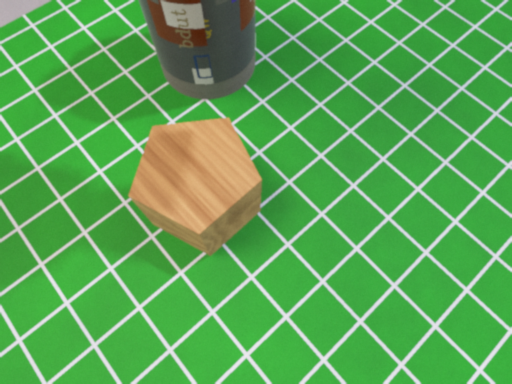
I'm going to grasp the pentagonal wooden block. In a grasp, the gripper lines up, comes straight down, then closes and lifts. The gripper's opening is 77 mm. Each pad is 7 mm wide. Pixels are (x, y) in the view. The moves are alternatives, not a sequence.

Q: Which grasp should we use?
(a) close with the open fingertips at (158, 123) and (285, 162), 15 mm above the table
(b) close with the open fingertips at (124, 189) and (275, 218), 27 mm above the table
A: (b)

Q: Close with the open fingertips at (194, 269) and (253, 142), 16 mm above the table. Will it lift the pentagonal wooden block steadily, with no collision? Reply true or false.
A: true

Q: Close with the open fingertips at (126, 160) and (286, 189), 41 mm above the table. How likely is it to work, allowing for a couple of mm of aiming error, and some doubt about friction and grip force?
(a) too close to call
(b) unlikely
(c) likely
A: a
